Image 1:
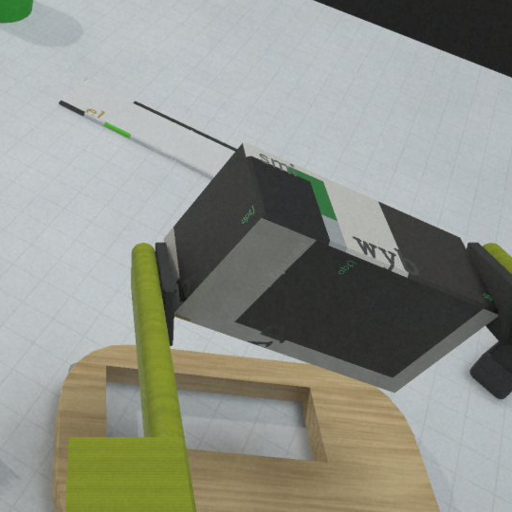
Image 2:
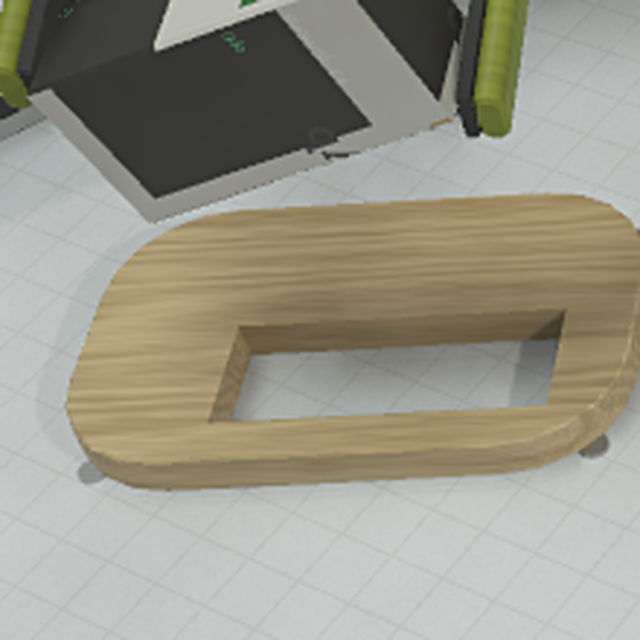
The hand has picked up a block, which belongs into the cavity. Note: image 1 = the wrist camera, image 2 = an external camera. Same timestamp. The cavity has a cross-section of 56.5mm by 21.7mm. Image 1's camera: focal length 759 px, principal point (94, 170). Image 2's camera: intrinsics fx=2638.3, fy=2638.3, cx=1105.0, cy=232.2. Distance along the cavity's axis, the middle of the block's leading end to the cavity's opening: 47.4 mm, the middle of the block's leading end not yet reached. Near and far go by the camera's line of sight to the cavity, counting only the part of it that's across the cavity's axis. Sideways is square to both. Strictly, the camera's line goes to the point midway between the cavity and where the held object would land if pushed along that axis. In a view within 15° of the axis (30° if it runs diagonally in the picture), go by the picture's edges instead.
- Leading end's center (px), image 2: (314, 129)
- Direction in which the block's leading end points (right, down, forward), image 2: [0.39, 0.65, 0.66]
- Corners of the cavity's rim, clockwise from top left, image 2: (238, 326), (566, 308), (546, 405), (207, 422)
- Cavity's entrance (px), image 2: (389, 365)
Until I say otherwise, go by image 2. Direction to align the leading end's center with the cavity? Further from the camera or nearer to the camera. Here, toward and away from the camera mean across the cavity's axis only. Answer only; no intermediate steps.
Nearer
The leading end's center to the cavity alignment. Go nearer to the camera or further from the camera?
Nearer
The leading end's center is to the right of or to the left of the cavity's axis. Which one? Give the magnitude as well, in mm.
Right, 2.7 mm
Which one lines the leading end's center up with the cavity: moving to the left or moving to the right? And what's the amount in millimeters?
Left, 2.7 mm
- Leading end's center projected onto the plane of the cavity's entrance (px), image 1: (216, 434)
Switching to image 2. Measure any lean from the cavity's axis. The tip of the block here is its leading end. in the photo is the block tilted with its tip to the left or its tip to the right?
right
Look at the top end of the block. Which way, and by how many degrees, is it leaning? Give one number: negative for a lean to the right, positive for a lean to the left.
+17°
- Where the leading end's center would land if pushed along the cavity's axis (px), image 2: (396, 337)
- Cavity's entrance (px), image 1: (214, 412)
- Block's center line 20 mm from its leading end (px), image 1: (338, 260)
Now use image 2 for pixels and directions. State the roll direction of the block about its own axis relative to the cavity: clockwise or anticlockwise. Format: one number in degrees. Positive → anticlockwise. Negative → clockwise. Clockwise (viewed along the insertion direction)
0
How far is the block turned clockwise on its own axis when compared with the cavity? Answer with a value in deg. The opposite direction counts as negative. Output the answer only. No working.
0
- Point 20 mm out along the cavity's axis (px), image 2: (355, 281)
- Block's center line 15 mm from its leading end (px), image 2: (257, 63)
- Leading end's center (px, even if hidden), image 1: (277, 317)
